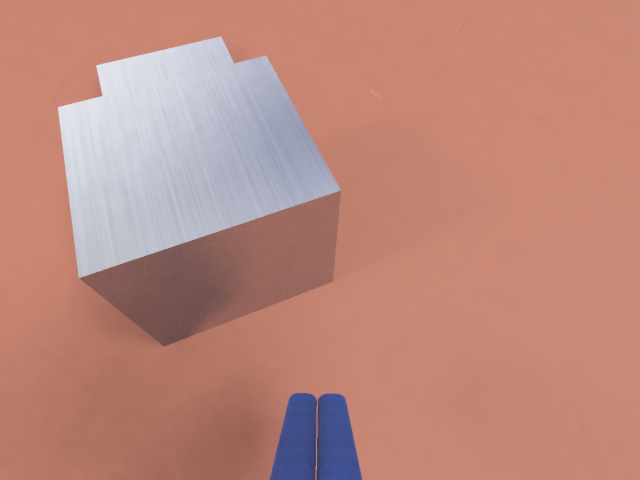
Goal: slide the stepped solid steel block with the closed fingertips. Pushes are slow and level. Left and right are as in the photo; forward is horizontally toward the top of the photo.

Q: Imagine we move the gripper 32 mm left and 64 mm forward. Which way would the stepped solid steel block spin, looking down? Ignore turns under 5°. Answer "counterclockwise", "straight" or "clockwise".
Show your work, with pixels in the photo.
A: The push goes from (317, 422) to (200, 167).
In the photo, it goes mostly up.
The center of mass is at (204, 180). Projected to the push's height, it's at (189, 139).
The push's line passes through the center of mass.
Pushing up, through the center of mass, slides it with almost no turn.
Answer: straight
